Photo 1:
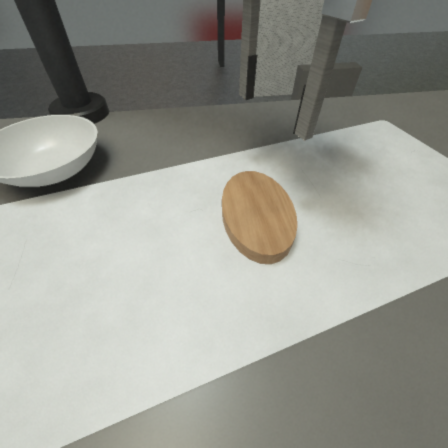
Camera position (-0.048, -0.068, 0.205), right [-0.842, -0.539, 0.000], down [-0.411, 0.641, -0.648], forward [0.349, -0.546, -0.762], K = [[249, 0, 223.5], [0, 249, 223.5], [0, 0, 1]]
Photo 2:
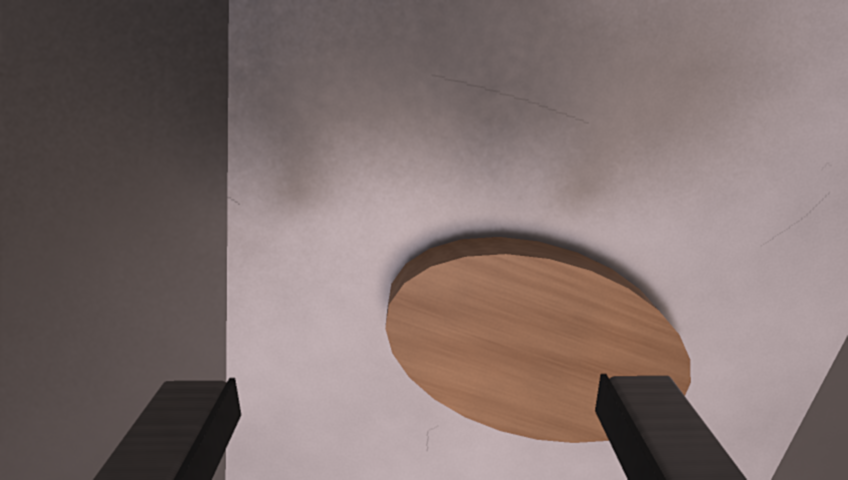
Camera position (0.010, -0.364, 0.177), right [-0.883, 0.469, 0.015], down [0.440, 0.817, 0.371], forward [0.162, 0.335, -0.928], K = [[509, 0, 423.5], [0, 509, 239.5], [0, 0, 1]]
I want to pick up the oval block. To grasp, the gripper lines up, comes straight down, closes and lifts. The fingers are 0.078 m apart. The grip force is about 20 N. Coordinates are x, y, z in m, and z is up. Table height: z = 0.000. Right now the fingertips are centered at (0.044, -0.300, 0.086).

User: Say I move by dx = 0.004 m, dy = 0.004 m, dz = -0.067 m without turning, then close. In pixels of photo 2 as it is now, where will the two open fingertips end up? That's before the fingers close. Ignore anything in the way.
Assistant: (299, 279) and (526, 277)

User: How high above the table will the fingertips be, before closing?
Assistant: 0.019 m

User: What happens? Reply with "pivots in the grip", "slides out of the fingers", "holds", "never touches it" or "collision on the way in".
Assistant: never touches it

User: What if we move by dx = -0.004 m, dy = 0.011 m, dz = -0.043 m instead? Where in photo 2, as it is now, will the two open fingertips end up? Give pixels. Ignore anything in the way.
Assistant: (316, 323) and (574, 321)

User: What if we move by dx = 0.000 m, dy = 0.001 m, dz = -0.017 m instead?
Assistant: (262, 352) and (575, 349)
